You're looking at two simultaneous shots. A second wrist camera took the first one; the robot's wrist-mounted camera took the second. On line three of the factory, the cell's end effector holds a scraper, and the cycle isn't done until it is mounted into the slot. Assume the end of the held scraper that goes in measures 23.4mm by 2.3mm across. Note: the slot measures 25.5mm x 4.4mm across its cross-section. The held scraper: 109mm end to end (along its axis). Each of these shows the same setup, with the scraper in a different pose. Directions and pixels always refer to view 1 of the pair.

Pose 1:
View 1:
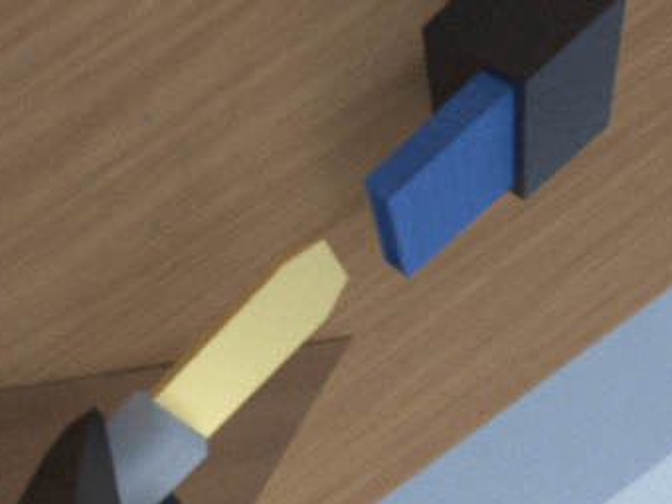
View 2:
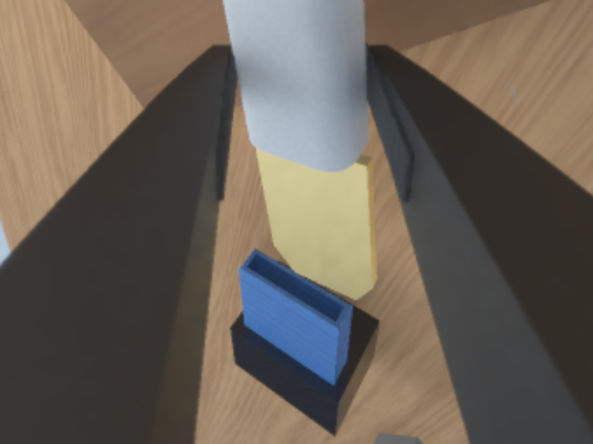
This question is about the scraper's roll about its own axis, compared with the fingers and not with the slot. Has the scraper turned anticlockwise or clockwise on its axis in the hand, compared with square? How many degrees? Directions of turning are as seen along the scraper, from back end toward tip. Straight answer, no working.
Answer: clockwise, 30.9°
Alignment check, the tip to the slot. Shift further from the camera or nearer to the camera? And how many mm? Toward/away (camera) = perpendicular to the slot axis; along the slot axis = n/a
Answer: further, 9 mm
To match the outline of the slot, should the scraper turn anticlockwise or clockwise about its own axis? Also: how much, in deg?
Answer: clockwise, 2.8°
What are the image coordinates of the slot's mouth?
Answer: (386, 232)

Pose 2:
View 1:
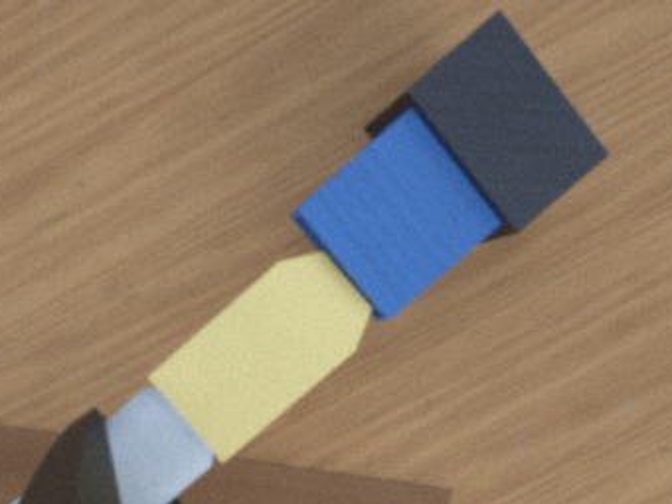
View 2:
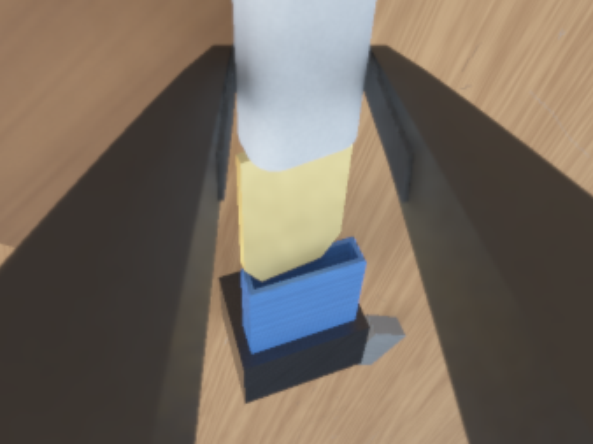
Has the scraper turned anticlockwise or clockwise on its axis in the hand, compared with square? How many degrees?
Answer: anticlockwise, 23.9°
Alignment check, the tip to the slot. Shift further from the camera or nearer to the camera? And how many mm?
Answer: nearer, 1 mm
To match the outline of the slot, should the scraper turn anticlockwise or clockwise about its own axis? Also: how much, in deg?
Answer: clockwise, 5.7°
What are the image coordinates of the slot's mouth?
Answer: (338, 267)

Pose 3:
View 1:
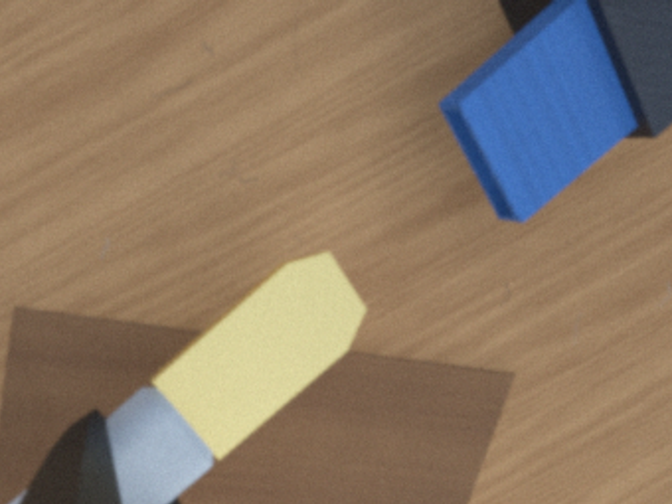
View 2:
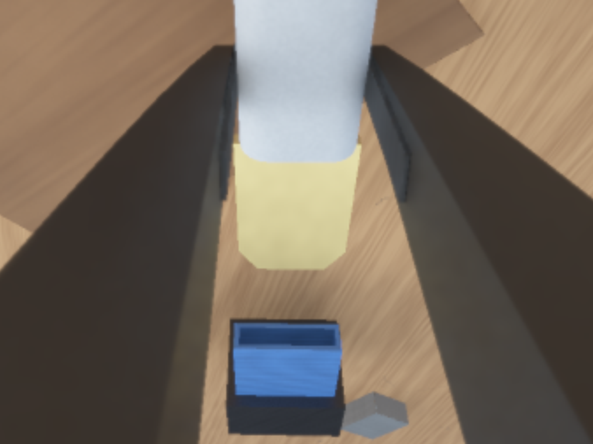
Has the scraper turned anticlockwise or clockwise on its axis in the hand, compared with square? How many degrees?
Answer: 0.0°
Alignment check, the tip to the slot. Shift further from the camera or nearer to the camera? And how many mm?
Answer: 0 mm
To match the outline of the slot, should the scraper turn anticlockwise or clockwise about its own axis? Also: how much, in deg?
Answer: 0.0°
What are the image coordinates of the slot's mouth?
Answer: (480, 165)

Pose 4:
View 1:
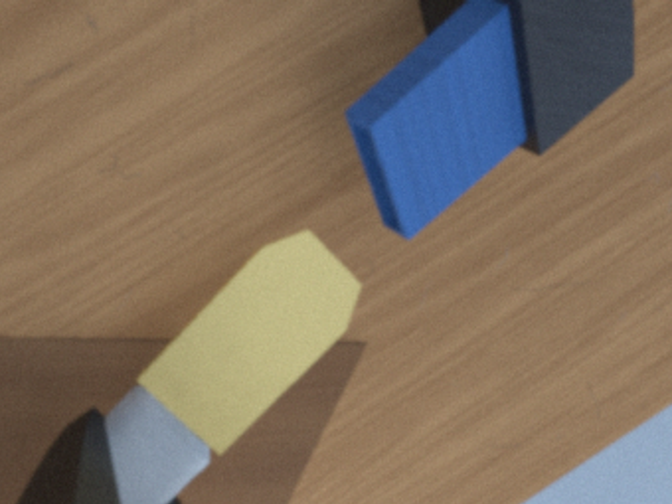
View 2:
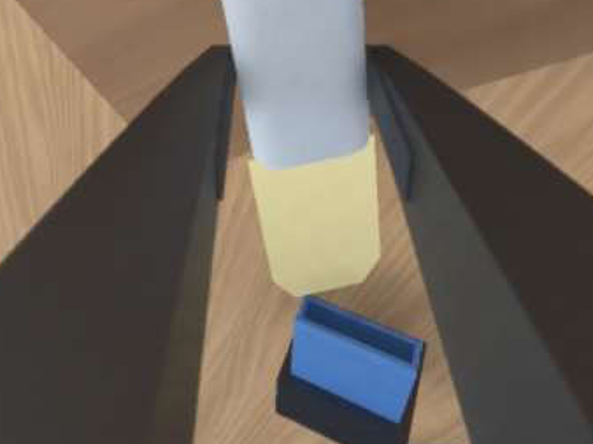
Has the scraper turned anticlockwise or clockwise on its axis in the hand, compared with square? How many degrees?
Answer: anticlockwise, 9.4°
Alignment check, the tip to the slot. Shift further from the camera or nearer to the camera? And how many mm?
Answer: nearer, 6 mm
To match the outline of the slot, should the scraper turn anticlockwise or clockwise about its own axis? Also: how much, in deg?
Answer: clockwise, 32.6°
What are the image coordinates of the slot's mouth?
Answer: (377, 180)
